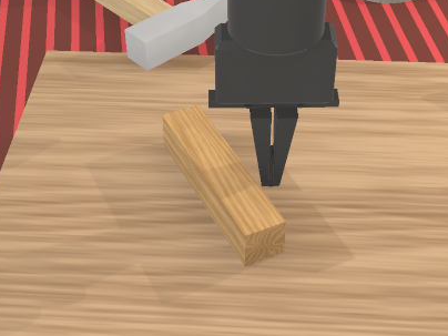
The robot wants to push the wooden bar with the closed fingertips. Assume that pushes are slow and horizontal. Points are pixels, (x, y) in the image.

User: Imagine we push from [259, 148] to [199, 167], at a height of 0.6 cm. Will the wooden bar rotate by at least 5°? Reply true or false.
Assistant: true
